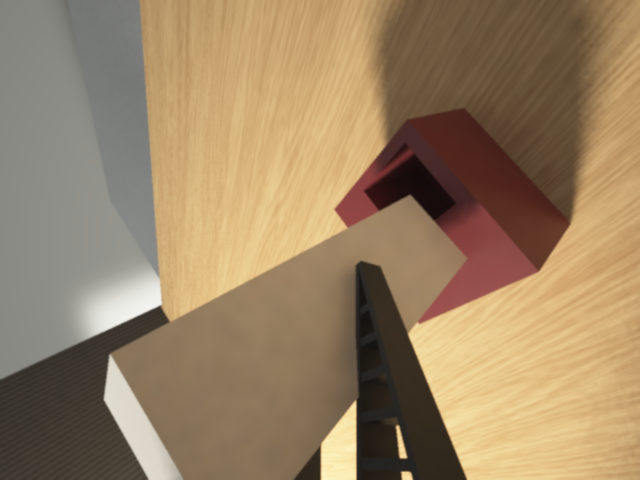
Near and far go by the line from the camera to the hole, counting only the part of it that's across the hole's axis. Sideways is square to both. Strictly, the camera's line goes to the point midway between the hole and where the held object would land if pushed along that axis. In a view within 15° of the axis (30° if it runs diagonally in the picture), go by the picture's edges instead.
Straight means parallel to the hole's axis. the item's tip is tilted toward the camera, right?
no

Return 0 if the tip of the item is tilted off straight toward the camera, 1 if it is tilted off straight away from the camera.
1

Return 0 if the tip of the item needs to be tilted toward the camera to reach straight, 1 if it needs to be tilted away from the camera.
0

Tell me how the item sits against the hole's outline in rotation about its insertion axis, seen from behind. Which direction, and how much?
Counterclockwise, 2 degrees

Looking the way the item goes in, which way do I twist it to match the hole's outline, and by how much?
Clockwise, 2°

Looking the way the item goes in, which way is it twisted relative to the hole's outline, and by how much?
Counterclockwise, 2°

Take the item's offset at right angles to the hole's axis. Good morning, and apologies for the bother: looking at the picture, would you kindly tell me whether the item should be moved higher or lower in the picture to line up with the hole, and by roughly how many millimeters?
Higher, by 23.6 mm

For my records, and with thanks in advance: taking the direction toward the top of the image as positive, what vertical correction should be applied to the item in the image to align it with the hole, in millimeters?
+23.6 mm

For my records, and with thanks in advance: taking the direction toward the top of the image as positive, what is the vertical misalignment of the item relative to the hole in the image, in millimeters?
-23.6 mm
